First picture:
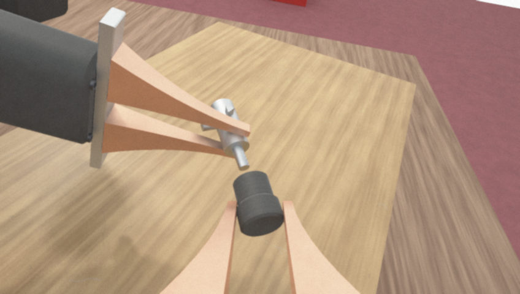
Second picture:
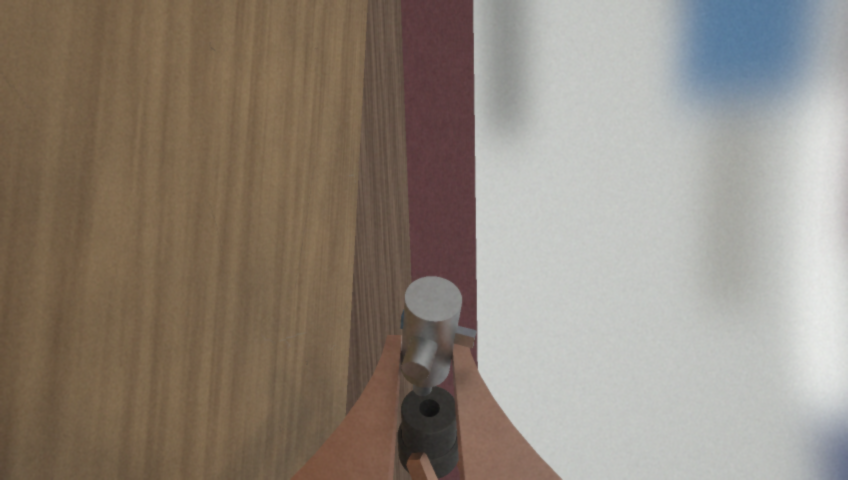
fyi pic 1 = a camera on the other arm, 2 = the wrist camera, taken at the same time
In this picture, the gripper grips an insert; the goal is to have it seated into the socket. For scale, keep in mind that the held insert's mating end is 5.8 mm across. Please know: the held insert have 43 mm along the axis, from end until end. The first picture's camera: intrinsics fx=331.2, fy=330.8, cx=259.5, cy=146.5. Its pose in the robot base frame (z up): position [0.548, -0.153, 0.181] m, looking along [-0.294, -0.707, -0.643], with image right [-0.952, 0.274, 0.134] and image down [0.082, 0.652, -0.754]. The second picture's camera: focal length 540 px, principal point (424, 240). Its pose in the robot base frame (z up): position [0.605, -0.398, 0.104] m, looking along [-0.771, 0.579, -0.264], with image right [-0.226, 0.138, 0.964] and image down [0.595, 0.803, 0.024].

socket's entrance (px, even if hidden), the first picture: (250, 181)
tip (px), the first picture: (244, 168)
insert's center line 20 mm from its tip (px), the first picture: (232, 137)
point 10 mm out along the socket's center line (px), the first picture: (245, 165)
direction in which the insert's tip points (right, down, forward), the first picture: [0.34, 0.80, -0.50]
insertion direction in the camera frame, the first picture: [0.25, 0.75, -0.61]
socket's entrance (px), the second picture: (429, 408)
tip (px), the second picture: (422, 387)
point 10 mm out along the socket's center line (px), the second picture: (429, 387)
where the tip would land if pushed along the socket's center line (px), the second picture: (422, 407)
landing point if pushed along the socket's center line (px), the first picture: (248, 183)
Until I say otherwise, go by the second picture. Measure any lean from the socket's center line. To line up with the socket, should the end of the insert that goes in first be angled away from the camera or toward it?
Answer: toward
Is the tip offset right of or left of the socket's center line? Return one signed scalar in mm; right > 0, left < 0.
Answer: -2.2
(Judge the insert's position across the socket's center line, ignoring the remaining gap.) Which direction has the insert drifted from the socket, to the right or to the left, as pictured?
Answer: It has drifted to the left.
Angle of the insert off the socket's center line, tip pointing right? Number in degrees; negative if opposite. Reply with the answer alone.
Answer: -4
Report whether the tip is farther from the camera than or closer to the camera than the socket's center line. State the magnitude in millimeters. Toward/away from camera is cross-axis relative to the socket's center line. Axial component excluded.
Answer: 0.1 mm farther
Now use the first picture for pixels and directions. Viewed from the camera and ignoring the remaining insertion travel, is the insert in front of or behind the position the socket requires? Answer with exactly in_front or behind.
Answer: behind
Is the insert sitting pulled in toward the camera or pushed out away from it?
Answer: Pushed out away from the camera, 2.0 mm.
